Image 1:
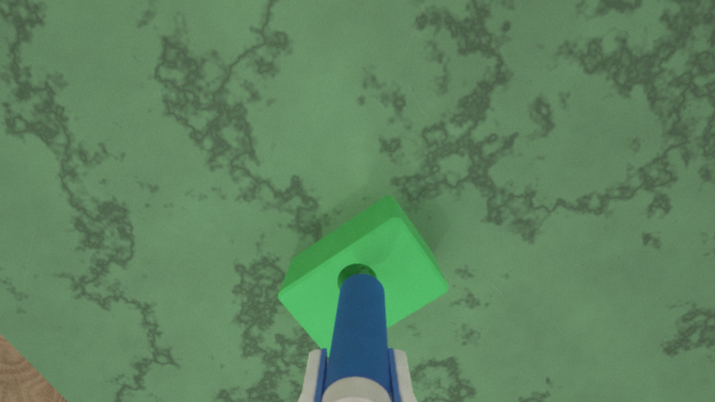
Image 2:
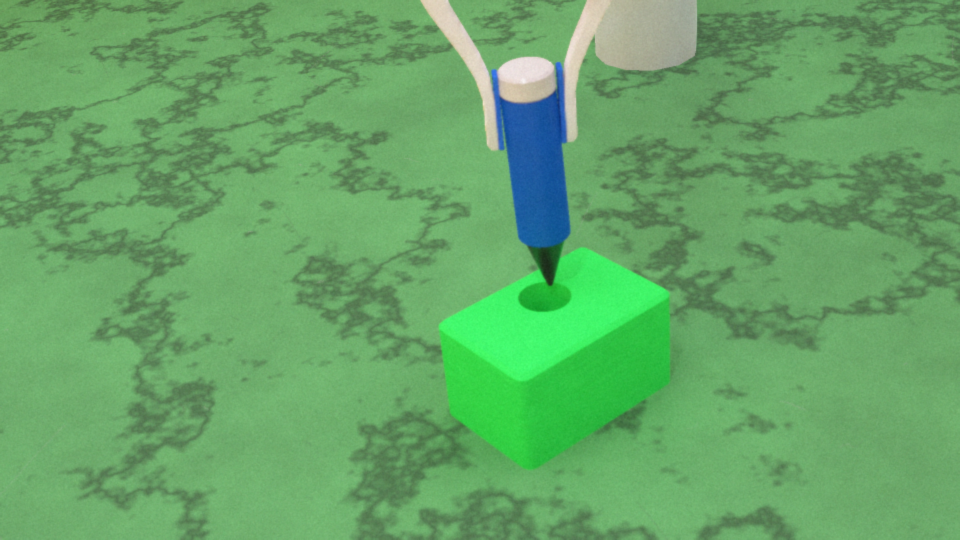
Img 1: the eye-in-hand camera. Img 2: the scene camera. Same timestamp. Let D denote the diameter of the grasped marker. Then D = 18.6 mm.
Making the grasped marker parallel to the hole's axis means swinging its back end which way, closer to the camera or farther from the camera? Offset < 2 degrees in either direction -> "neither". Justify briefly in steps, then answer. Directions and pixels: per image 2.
Leading end at (550, 284)
50 mm back along its center line: (536, 163)
If it were straight, that would be at (541, 161)
The difference has a component of 1.5 px closer to the camera
At about 1.38 px/mm, that's 1.5 / 1.38 = 1.1 mm
Its back end leans asin(1.1 / 50) = 1° that way, so its leading end points farther from the camera
Answer: neither

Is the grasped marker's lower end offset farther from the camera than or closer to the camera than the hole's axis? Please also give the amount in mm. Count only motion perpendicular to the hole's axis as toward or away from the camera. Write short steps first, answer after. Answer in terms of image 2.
Image 2: leading end at (550, 284), hole at (544, 296)
Image 1: leading end at (363, 268), hole at (357, 281)
Let g be the gap along the axis, d the offset away from image 2's camera, and s the offset to the right in image 2
s ≈ 2.3 mm
In image 2 it looks 4.2 mm out along the axis: 0.83 g + 0.56 d = 4.2
In image 1 it looks -6.1 mm out along the axis: 0.48 g - 0.88 d + 0.07 s = -6.1
Solving: g = 0.2 mm, d = 7.2 mm
Answer: Farther, 7.2 mm

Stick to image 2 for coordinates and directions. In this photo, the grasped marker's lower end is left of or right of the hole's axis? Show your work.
Leading end at (550, 284), hole at (544, 296)
Gap along the axis ≈ 0.2 mm
Pushed straight in, it lands at (550, 285)
Its miss has a component of 6.4 px right
Scale that way ≈ 2.8 px/mm
Offset = 6.4 / 2.8 = 2.3 mm
Answer: Right

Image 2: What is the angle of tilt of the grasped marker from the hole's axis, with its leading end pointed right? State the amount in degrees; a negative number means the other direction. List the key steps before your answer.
Leading end at (550, 284)
50 mm back along its center line: (536, 163)
If it were straight, that would be at (541, 161)
The difference has a component of 5.7 px left
At about 2.97 px/mm, that's 5.7 / 2.97 = 1.9 mm
Its back end leans asin(1.9 / 50) = 2° that way, so its leading end points right
Answer: 2
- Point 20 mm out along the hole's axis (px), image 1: (357, 304)
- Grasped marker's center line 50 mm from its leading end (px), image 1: (359, 337)
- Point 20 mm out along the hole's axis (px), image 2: (541, 248)
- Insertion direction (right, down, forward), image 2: [0.09, 0.84, 0.54]
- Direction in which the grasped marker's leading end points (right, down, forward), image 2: [0.13, 0.82, 0.55]
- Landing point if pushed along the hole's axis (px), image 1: (363, 268)

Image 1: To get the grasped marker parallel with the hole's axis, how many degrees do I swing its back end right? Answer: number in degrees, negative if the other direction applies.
2
